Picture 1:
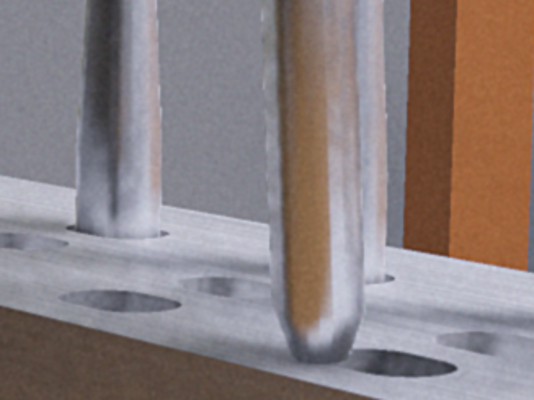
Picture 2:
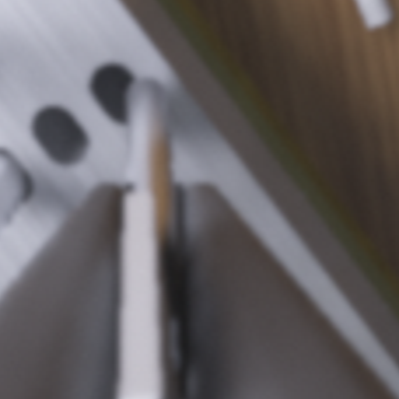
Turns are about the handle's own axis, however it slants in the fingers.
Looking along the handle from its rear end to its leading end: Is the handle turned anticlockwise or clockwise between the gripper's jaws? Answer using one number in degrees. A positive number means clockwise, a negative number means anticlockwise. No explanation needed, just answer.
-7
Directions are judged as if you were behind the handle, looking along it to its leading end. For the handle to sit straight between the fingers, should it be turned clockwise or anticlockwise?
clockwise
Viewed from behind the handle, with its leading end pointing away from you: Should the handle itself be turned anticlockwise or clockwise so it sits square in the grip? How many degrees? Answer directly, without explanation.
7 degrees clockwise
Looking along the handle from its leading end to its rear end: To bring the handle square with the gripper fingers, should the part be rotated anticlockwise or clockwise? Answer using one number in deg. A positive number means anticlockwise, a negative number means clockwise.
7
